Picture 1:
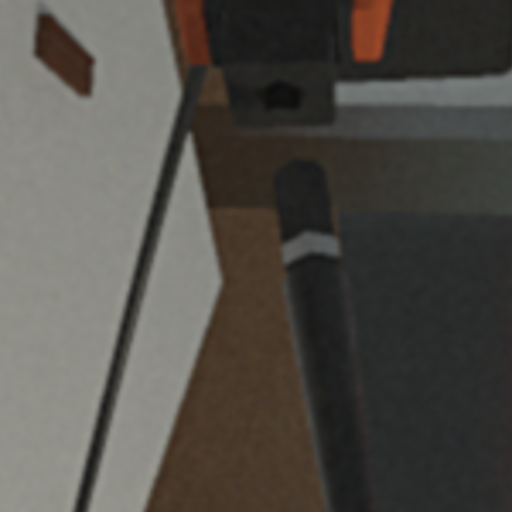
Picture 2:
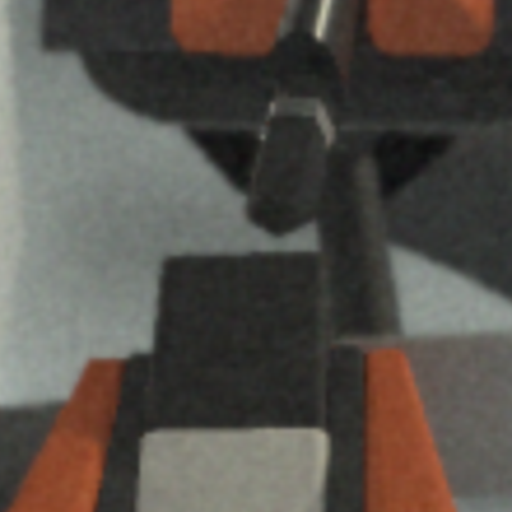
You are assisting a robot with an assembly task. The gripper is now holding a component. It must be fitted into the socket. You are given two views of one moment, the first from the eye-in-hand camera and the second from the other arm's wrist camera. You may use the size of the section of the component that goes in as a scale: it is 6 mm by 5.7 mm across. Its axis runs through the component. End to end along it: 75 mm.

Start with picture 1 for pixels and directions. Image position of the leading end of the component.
(297, 169)

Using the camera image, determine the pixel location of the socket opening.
(281, 96)

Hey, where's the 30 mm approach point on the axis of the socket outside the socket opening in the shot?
(279, 340)

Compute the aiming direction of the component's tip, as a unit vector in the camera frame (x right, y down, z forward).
[-0.15, -0.94, 0.31]

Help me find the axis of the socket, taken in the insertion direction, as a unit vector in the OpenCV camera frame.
[-0.01, -0.95, 0.31]

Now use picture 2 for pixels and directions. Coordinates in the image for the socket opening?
(249, 309)

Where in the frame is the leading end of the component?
(276, 218)

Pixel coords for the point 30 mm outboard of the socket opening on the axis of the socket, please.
(260, 59)

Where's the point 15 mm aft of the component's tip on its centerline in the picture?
(303, 96)

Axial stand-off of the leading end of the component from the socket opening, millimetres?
9.1 mm

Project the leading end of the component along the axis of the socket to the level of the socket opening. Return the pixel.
(274, 303)

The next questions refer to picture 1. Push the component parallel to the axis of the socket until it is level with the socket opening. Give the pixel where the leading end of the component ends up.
(298, 98)

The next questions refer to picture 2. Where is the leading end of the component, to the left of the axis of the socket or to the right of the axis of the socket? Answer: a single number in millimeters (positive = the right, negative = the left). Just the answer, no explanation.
1.8

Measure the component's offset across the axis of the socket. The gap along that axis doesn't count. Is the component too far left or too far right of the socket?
right

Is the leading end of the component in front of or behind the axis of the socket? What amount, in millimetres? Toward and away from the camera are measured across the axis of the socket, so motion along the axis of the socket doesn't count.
0.8 mm in front

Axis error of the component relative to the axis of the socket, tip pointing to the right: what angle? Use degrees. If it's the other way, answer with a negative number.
-8

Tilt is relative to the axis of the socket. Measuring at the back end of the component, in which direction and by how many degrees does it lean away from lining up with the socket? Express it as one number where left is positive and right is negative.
-8°
